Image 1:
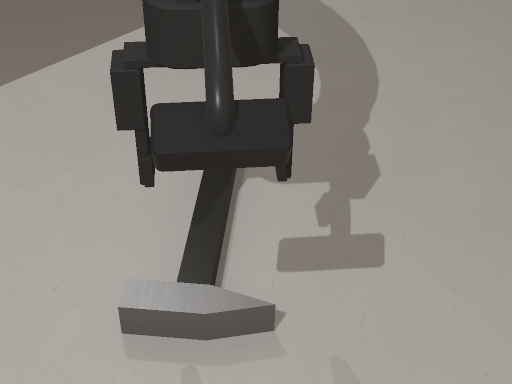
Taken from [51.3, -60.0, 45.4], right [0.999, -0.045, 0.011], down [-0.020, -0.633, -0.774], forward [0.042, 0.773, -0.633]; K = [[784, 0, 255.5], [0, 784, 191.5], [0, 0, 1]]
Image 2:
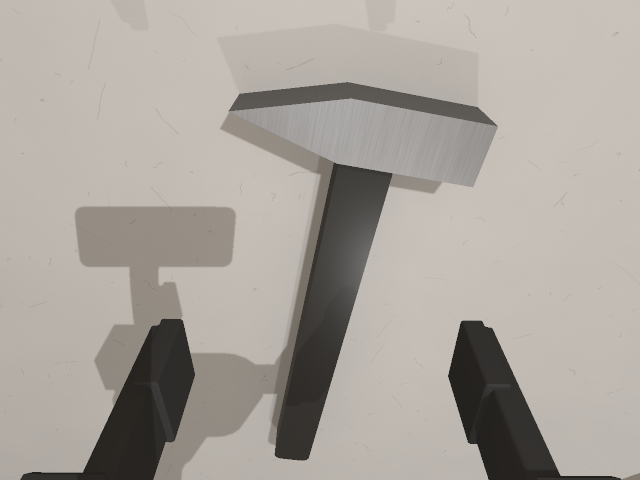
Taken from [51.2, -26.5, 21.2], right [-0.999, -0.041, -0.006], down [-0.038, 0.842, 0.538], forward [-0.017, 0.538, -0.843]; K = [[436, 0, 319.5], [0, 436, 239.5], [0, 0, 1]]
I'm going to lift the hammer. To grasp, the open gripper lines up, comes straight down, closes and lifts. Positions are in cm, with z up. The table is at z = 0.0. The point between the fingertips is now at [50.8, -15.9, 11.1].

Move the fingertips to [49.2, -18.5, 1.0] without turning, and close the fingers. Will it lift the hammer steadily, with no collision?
No.

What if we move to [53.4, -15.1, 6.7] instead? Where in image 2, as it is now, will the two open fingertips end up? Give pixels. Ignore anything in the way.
[156, 280] and [361, 281]

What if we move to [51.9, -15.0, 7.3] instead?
[187, 293] and [397, 294]

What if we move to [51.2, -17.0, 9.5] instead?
[184, 288] and [435, 289]

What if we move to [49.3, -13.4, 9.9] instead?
[243, 371] and [469, 373]

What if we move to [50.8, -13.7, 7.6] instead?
[217, 323] and [421, 324]

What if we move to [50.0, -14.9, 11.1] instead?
[215, 370] and [469, 372]

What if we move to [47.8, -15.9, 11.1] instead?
[280, 351] and [544, 352]

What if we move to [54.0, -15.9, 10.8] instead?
[94, 337] and [353, 339]
